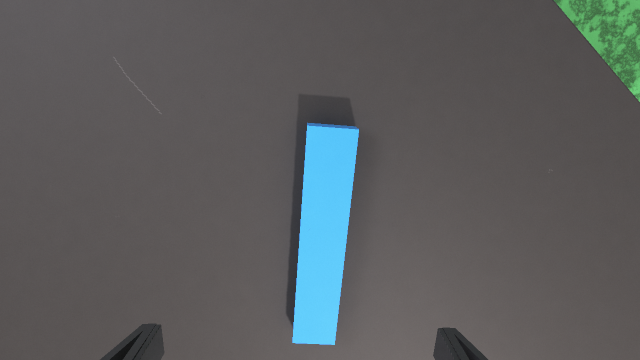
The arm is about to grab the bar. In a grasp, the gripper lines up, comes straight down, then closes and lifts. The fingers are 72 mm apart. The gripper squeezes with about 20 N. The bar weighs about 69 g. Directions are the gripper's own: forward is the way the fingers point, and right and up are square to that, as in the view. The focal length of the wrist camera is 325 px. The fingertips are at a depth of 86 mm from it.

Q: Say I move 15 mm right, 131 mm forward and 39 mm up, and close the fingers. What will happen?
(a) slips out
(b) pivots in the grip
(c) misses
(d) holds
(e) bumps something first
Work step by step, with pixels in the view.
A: Open fingertips: [273, 127] and [389, 131]
Their height above the table: 10 mm
Way in: clear.
The fingers overlap it by 5 mm from their tips.
Width at the pads: 31 mm
Once gripped, the pads press on it head-on.
Weight: about 69 g
Center of mass: [321, 241], 78 mm horizontally from the middle of where it's gripped
The pads can hold that.
Answer: d
